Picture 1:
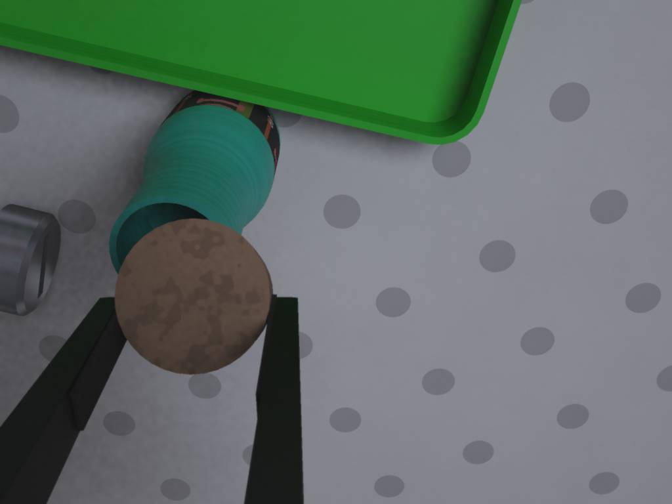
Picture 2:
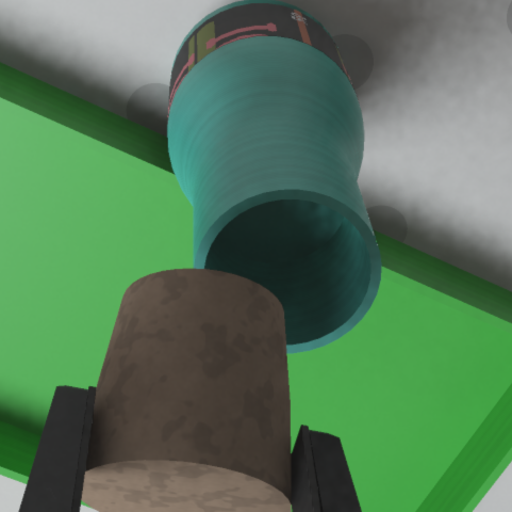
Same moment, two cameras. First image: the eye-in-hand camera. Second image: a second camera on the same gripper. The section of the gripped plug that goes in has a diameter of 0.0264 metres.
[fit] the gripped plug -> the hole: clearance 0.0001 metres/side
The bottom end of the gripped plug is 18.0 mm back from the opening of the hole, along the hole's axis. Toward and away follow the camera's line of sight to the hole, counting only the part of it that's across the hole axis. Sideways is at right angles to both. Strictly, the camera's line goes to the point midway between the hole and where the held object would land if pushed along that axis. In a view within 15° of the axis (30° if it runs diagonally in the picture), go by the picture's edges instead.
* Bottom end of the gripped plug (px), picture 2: (202, 310)
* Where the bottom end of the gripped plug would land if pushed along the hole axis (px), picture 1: (230, 258)
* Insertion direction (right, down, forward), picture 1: [0.00, -0.45, 0.89]
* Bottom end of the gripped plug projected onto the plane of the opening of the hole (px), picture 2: (201, 250)
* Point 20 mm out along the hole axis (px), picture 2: (298, 344)
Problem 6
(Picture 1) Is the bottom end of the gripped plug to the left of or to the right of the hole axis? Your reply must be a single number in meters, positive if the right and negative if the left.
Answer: 0.014
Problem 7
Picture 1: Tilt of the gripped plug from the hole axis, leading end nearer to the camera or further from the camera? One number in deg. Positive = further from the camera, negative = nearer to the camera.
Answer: 28
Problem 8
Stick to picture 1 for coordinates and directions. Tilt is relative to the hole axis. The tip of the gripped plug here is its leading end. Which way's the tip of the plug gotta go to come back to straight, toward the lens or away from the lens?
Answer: Toward
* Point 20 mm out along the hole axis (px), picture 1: (151, 295)
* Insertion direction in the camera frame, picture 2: [0.00, -0.45, 0.89]
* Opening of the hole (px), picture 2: (287, 274)
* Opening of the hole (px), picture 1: (171, 253)
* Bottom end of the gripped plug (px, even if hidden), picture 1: (219, 296)
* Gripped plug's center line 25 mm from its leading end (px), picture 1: (195, 295)
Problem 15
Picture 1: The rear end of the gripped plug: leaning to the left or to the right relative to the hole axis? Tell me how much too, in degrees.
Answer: Left, 12°
